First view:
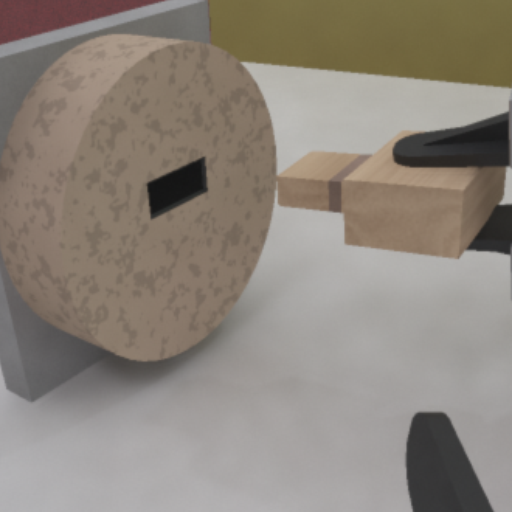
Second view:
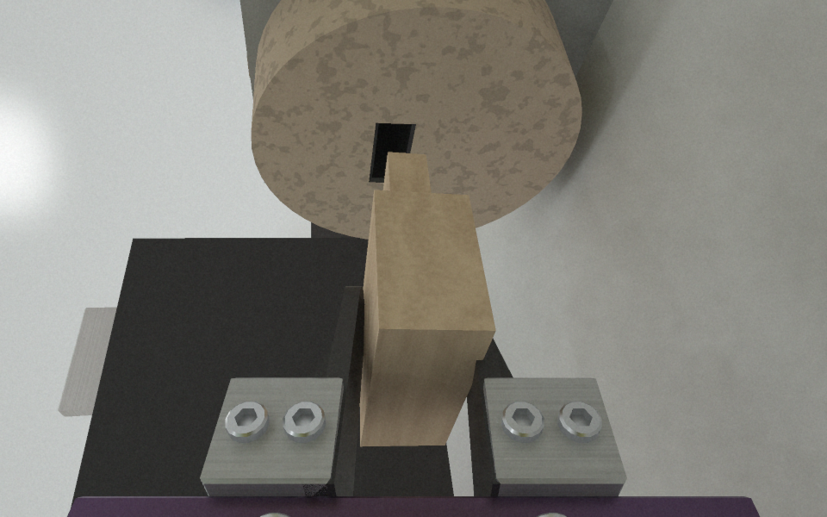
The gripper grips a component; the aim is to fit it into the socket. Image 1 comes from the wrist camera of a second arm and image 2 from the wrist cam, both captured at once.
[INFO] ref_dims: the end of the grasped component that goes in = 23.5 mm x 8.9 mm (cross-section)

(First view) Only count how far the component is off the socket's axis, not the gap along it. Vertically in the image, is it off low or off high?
High
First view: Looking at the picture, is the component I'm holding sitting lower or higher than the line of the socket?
higher
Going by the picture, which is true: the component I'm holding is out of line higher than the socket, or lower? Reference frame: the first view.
higher
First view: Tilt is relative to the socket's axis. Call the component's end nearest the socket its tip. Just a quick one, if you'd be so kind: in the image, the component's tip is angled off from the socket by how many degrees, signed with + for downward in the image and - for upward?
+7°
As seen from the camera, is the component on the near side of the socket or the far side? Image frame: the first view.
far
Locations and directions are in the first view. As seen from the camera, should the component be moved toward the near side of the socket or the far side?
near
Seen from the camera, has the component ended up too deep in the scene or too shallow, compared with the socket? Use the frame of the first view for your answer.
Too deep
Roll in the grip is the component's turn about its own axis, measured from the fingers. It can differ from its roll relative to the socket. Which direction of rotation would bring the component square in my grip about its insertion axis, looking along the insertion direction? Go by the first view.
Counterclockwise
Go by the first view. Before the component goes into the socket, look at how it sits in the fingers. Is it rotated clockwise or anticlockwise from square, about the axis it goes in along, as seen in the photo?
It's rotated clockwise from square.
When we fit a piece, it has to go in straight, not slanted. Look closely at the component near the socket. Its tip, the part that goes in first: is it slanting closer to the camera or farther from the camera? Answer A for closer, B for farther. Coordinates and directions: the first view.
A
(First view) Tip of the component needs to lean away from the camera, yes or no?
Yes
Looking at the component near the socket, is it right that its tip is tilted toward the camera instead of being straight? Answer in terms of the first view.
Yes
